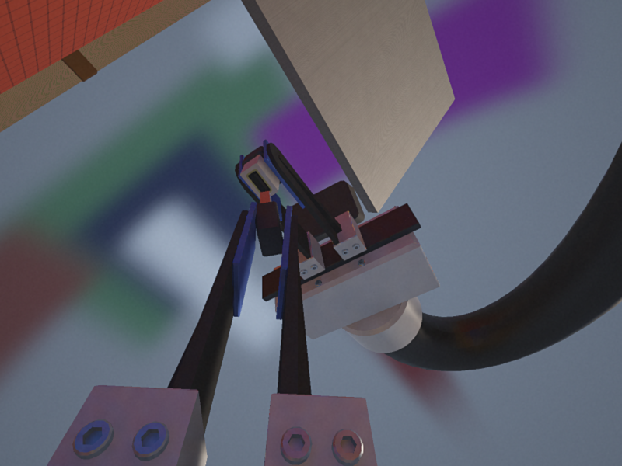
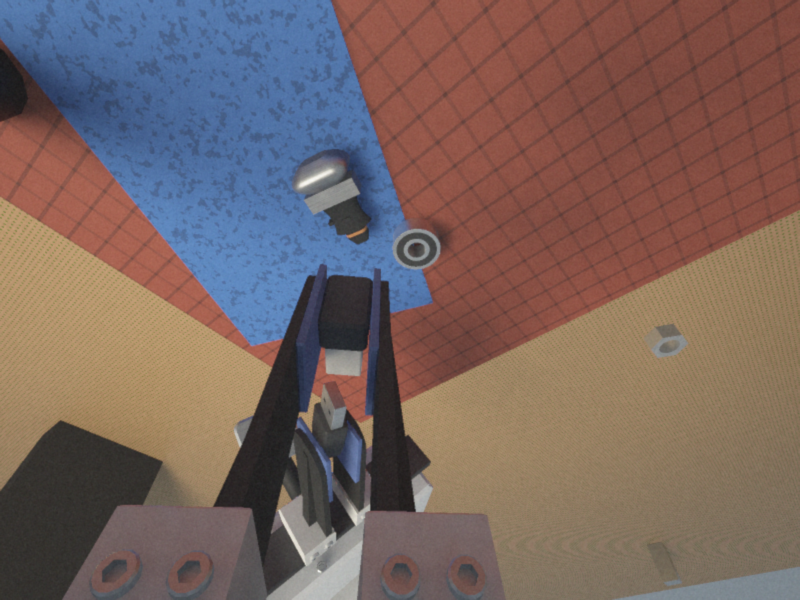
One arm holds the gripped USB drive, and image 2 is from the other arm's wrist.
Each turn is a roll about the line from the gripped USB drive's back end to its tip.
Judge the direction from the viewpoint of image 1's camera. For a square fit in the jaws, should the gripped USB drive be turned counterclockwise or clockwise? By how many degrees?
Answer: clockwise, 13°

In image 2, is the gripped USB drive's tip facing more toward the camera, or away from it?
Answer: toward

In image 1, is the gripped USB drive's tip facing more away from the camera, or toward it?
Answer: away

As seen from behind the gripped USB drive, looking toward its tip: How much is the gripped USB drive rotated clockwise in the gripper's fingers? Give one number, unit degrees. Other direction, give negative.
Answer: -13

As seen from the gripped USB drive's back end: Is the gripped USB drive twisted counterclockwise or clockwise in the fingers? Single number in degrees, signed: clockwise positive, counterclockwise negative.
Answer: -13
